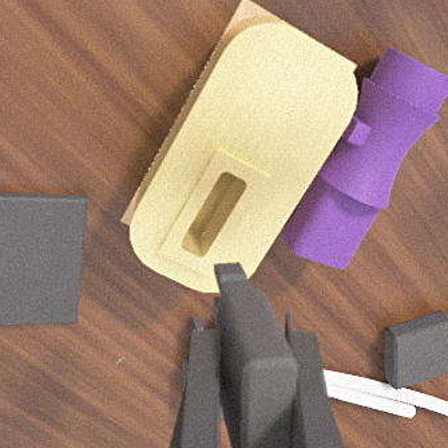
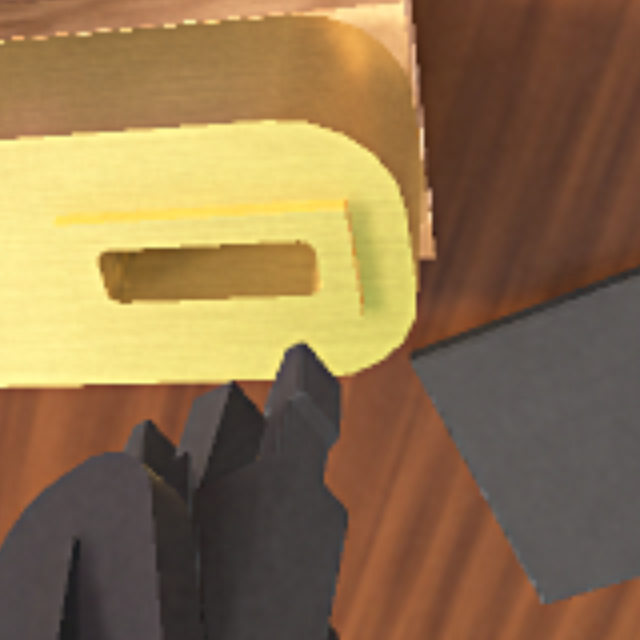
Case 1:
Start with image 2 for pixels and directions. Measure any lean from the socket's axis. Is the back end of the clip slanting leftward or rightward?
It slants leftward.
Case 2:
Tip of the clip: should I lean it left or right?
Left.
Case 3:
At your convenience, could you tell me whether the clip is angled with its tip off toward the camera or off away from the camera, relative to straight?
Away
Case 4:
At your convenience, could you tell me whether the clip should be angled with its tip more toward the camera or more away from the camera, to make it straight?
Toward
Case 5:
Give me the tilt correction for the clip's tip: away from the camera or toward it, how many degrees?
Toward the camera, 5°
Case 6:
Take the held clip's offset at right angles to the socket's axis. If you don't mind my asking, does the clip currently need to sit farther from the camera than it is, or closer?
farther
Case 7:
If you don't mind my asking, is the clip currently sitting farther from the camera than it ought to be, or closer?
closer
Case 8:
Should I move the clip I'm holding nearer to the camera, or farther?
I should move it farther.
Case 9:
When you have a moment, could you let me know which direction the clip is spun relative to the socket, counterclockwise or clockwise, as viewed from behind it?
Counterclockwise
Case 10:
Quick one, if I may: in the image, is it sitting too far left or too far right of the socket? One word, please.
right
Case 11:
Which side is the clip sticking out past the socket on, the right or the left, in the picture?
right
